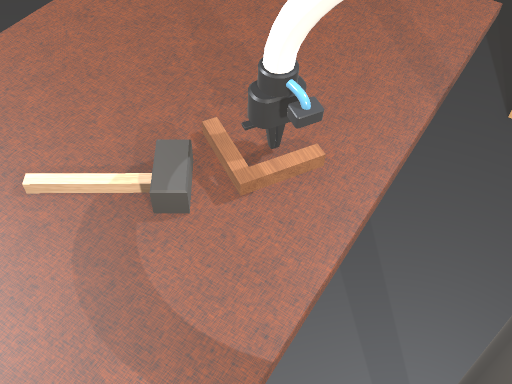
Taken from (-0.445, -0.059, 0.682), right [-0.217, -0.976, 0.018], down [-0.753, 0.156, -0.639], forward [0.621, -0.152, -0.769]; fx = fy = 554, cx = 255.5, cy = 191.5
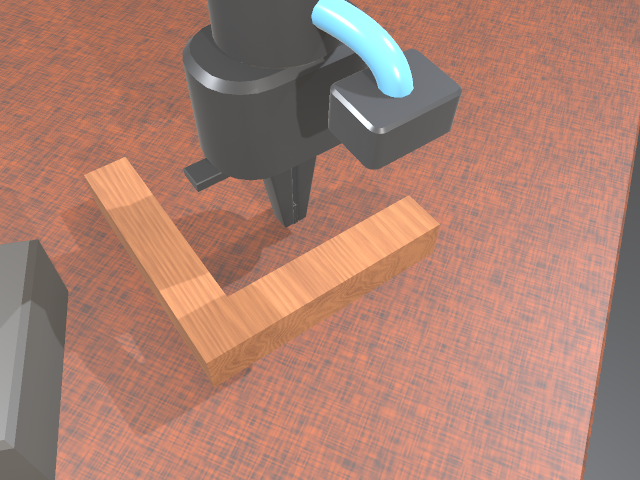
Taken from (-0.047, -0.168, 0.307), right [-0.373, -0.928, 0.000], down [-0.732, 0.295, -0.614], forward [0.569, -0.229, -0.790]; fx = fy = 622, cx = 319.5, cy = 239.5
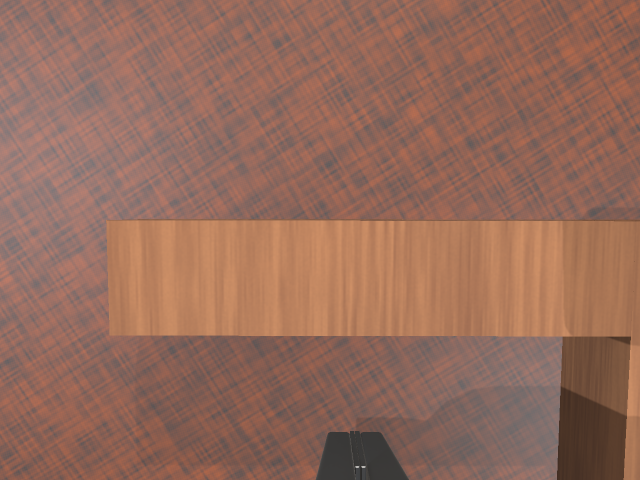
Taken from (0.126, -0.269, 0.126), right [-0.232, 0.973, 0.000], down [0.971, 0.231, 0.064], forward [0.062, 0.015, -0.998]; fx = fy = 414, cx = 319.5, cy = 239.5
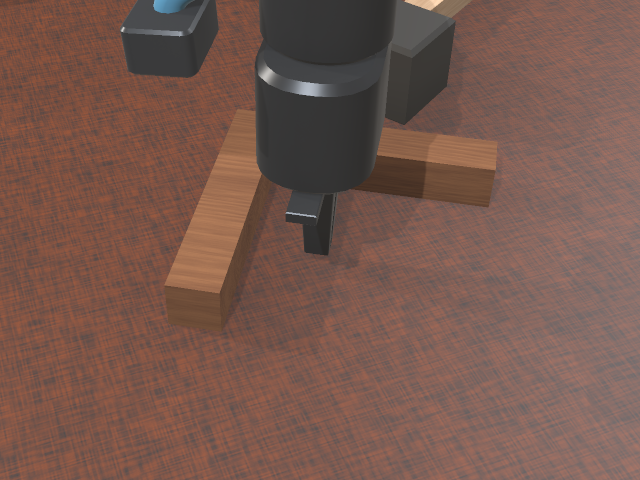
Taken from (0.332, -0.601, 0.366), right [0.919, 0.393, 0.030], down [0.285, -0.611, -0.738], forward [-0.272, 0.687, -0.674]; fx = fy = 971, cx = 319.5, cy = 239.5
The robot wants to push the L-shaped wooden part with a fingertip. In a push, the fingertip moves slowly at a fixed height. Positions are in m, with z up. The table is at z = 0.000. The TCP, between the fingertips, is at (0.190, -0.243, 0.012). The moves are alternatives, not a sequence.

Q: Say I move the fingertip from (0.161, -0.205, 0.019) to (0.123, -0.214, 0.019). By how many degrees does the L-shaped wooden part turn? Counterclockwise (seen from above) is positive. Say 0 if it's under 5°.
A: 0

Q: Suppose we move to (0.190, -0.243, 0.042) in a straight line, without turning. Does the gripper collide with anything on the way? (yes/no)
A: no

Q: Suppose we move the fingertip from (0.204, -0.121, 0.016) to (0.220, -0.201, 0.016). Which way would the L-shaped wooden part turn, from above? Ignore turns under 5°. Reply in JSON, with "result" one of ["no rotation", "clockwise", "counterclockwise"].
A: {"result": "clockwise"}

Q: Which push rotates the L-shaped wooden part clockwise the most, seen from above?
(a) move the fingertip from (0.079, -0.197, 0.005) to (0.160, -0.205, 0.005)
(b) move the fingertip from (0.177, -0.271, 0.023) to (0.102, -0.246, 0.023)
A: (b)

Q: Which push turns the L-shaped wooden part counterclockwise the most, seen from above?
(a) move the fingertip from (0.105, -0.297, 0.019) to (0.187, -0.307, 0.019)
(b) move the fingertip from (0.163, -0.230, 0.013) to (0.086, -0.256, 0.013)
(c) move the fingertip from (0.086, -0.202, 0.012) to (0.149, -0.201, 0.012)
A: (a)

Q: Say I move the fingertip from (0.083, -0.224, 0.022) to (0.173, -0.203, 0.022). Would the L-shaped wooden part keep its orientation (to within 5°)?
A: Yes
